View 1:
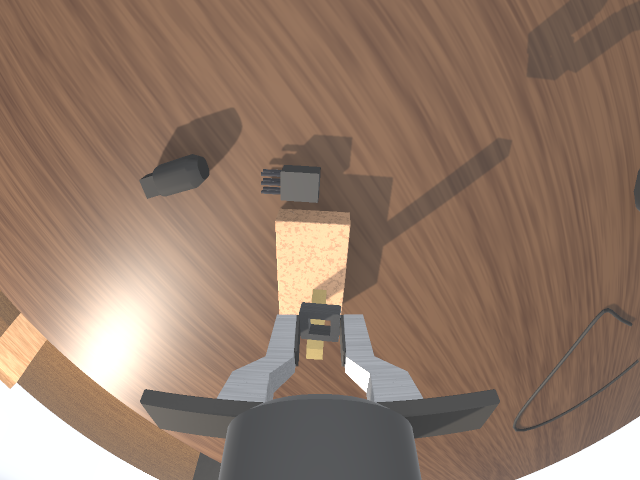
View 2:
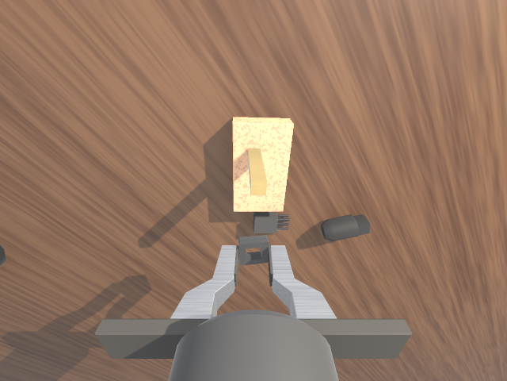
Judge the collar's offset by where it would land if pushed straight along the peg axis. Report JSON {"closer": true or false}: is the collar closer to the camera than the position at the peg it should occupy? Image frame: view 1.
{"closer": true}
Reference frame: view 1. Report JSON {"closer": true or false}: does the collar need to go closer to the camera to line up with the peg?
{"closer": false}
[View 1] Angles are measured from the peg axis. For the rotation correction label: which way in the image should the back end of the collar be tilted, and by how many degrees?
Right, 4.6°
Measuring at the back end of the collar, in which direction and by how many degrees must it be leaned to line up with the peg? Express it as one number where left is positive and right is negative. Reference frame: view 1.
-4.6°
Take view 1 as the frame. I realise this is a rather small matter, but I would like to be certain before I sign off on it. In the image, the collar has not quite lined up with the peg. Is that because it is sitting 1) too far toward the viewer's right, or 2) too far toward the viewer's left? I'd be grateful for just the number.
1
